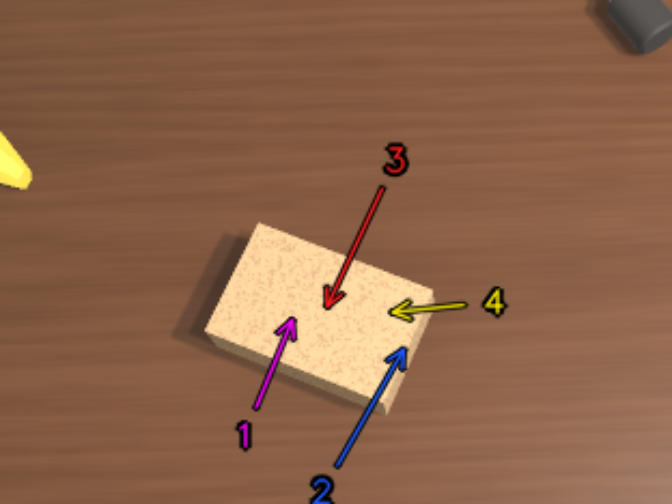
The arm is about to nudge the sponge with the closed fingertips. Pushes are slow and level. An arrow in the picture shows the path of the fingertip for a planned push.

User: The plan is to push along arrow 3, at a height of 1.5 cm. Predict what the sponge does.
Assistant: It slides along with almost no turn.
